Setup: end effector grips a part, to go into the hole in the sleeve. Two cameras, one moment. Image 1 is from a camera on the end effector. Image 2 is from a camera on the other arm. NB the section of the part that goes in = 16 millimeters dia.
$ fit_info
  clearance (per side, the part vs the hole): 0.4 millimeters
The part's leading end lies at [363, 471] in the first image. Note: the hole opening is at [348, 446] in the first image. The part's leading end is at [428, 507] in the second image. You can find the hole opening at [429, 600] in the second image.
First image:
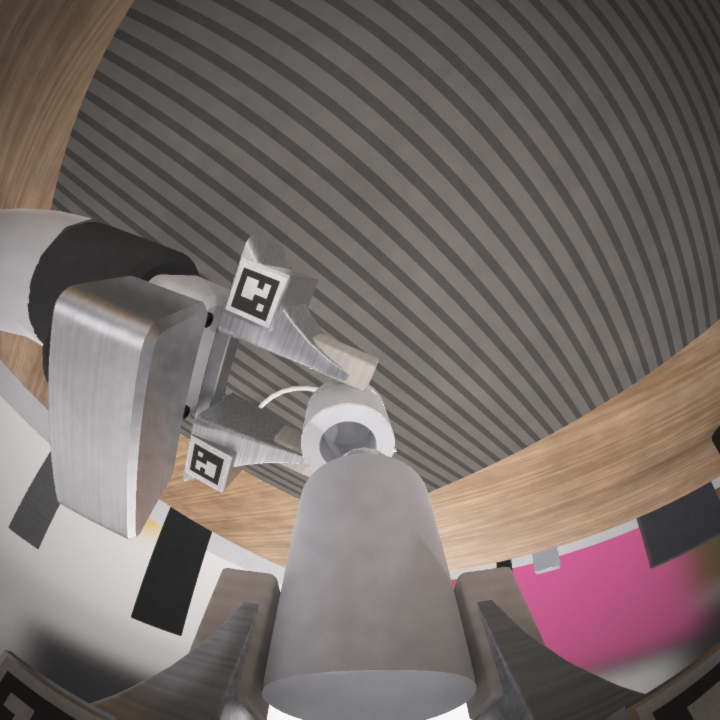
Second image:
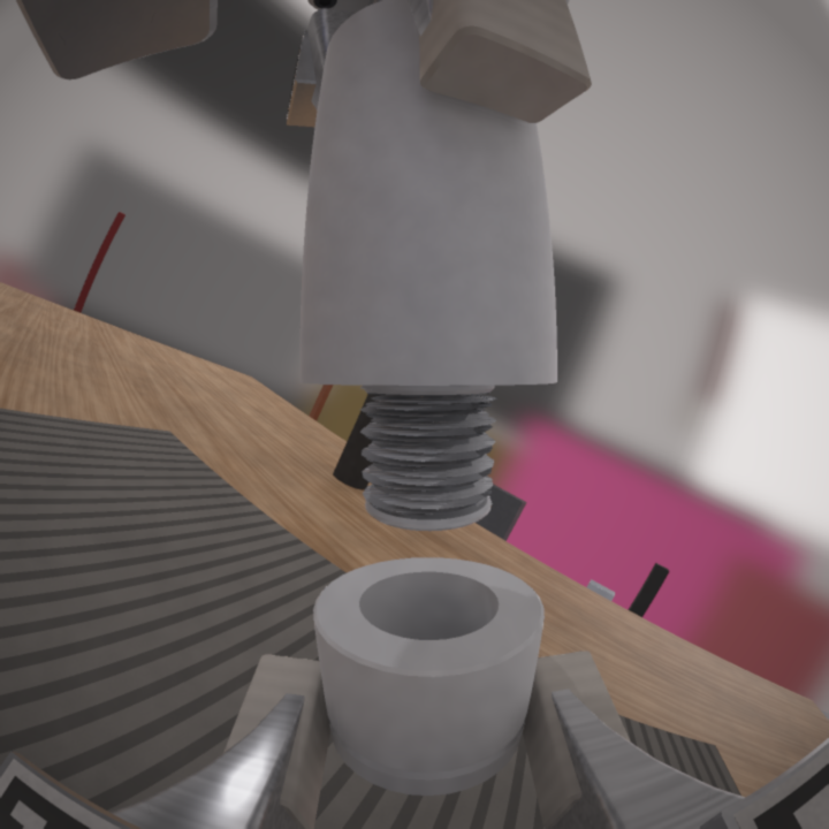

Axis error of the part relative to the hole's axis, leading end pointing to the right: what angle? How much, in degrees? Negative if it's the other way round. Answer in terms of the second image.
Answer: 0
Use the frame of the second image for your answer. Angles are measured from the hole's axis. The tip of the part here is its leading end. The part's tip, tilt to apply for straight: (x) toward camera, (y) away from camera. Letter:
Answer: x
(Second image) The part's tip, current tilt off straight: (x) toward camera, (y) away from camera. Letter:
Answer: y
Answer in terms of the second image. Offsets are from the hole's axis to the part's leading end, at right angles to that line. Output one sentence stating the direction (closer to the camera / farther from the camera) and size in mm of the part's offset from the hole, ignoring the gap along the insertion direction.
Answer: The part is 4.0 mm farther from the camera.
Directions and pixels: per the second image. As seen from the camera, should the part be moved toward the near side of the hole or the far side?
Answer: near
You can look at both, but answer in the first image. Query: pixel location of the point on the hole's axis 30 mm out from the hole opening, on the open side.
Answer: [353, 515]
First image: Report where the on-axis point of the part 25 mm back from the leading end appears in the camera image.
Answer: [365, 535]
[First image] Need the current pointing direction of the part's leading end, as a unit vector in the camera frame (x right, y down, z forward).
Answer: [0.00, -0.24, 0.97]
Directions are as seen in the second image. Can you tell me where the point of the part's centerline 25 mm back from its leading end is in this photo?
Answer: [428, 299]
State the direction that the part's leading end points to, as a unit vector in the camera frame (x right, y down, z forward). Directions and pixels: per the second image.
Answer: [0.00, 0.99, 0.12]
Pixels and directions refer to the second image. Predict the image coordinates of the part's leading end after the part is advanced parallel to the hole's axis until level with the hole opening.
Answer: [427, 585]
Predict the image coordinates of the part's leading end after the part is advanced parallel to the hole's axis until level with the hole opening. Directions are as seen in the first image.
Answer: [360, 450]
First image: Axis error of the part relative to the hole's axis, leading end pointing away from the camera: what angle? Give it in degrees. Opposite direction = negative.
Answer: 2
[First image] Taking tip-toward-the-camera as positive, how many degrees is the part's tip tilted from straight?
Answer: -2 degrees
